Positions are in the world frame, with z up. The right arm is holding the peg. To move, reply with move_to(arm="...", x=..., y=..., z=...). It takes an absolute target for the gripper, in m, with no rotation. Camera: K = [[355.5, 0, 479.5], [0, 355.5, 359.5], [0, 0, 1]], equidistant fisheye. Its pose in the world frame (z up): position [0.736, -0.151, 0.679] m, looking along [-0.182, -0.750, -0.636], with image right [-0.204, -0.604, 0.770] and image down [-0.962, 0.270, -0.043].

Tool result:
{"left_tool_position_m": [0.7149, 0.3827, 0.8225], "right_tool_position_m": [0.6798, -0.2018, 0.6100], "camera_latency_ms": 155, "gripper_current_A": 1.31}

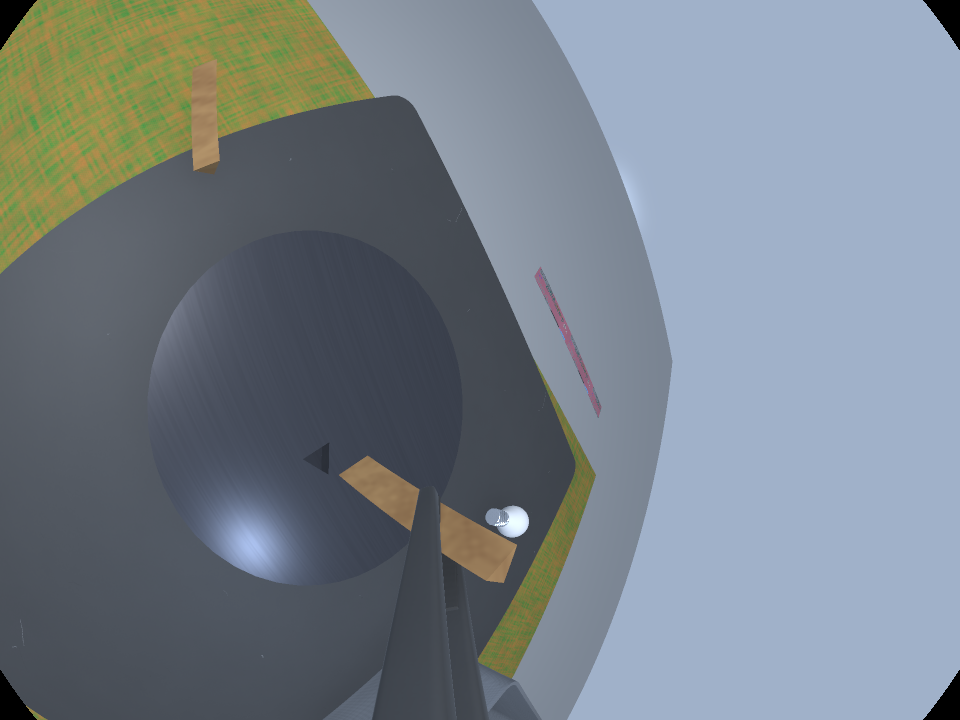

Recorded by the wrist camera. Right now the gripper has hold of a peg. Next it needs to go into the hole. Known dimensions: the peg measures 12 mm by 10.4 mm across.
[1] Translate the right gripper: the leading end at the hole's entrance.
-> move_to(arm="right", x=0.6789, y=-0.2022, z=0.5807)
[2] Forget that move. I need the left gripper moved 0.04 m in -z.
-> move_to(arm="left", x=0.7149, y=0.3827, z=0.7825)
